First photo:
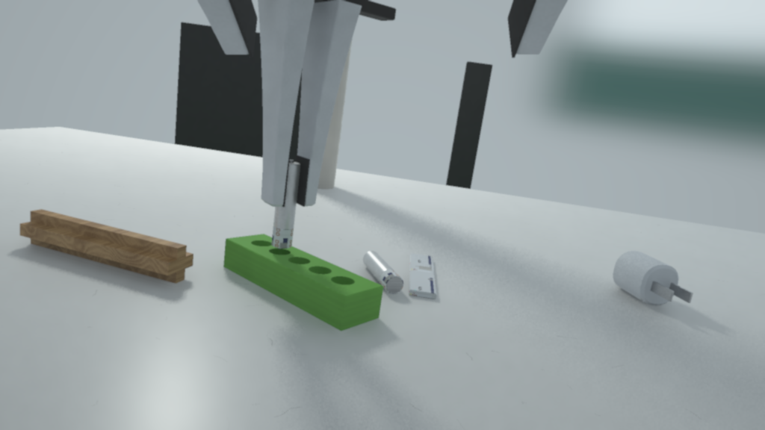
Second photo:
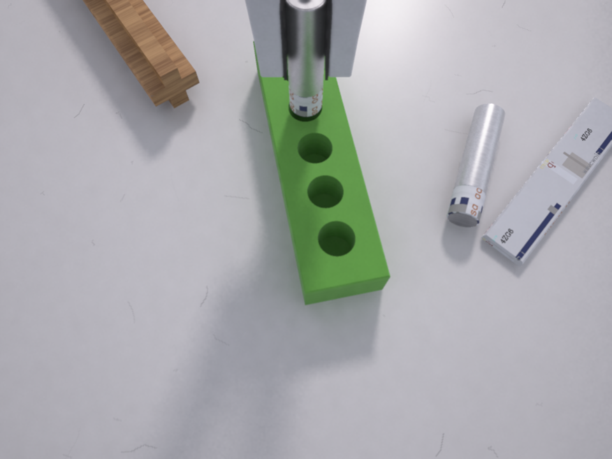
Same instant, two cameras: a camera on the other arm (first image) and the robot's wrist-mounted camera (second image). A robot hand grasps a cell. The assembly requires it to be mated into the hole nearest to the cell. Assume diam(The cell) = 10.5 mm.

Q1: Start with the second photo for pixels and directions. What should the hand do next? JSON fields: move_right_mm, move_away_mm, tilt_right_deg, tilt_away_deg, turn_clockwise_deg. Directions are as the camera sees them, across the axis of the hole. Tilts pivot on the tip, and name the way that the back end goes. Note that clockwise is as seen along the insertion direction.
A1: {"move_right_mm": -0.2, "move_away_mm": 1.0, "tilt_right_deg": 0, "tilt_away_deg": 0, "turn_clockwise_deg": 0}
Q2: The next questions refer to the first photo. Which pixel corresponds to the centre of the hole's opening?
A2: (279, 251)
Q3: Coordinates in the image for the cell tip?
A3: (281, 245)
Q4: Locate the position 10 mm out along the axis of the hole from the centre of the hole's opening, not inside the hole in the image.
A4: (281, 233)
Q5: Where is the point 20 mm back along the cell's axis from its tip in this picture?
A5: (285, 208)
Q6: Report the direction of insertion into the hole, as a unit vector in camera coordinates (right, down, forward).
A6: [-0.14, 0.97, 0.21]
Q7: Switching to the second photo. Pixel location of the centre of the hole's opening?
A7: (305, 107)
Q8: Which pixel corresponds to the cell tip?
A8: (305, 103)
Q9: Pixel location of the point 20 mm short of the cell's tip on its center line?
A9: (305, 61)
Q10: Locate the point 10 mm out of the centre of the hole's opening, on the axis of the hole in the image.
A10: (305, 88)
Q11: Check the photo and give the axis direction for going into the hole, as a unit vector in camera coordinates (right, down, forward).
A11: [0.00, 0.35, 0.94]
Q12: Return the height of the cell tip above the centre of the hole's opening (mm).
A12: 3.4
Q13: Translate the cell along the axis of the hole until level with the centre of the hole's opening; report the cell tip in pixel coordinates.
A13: (305, 109)
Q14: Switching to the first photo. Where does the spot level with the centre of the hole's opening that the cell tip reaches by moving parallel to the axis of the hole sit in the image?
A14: (281, 252)
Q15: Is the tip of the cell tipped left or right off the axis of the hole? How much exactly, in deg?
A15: 0 degrees
